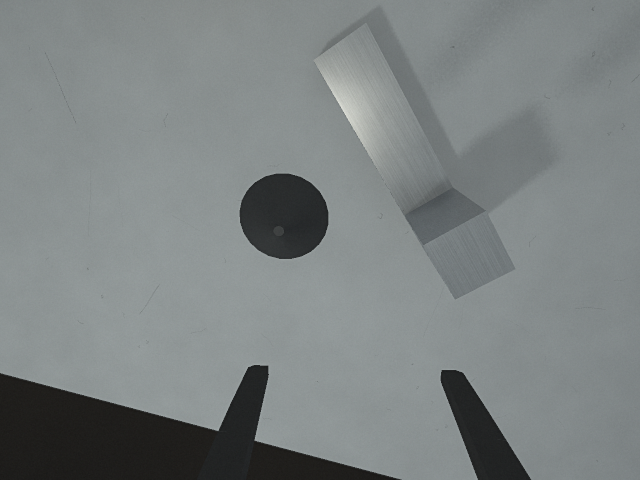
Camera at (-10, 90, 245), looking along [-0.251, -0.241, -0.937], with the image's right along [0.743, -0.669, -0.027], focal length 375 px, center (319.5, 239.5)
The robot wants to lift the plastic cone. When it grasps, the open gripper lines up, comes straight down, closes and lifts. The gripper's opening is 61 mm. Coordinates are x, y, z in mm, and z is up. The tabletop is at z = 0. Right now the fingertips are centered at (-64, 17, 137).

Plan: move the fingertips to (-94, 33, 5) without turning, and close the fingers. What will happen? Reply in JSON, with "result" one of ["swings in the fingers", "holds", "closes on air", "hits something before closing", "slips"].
{"result": "slips"}

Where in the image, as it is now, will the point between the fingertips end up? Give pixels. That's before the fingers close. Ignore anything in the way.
(294, 253)

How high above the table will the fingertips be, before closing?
5 mm

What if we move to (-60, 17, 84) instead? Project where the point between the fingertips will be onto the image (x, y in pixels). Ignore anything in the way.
(354, 293)

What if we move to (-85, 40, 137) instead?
(267, 364)
